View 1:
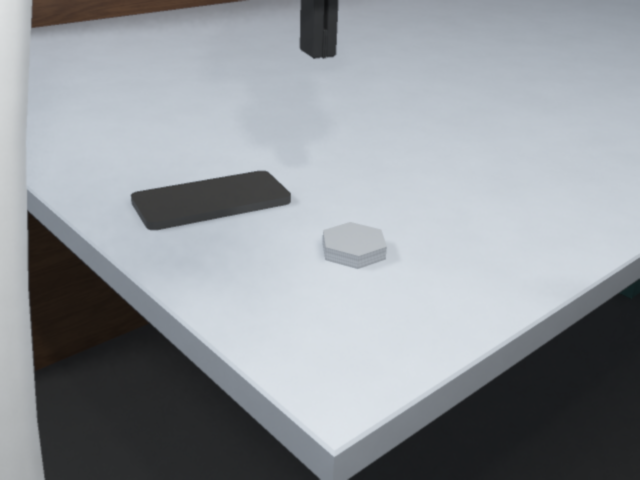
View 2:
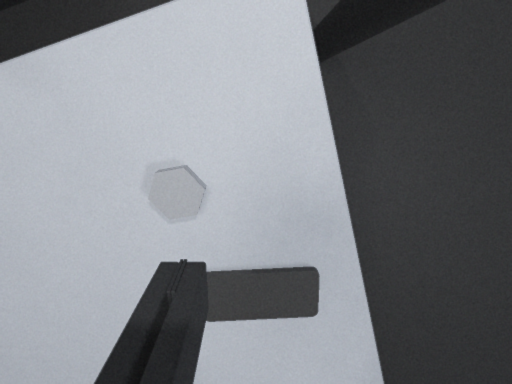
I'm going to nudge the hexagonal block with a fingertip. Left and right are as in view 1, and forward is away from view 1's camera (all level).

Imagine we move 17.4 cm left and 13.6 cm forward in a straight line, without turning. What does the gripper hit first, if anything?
Nothing
